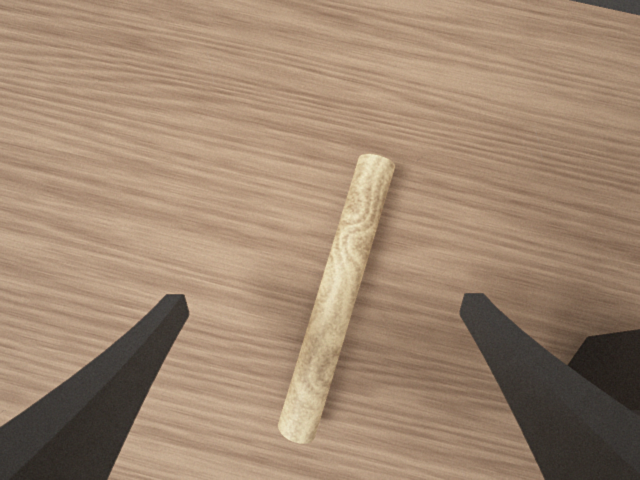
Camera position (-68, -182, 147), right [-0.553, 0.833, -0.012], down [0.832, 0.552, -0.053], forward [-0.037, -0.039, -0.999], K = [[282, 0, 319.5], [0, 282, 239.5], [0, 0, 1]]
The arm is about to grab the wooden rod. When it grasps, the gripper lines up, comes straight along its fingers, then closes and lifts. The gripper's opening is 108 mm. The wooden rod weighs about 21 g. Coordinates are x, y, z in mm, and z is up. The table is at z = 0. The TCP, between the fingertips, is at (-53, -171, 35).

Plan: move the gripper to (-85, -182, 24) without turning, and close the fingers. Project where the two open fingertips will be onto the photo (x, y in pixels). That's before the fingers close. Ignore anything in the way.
(221, 224) and (468, 223)

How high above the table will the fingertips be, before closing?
24 mm

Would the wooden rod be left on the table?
Yes.

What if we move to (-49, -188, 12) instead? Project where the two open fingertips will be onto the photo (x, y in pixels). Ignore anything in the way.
(178, 281) and (404, 280)

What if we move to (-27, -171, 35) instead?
(150, 358) and (426, 358)
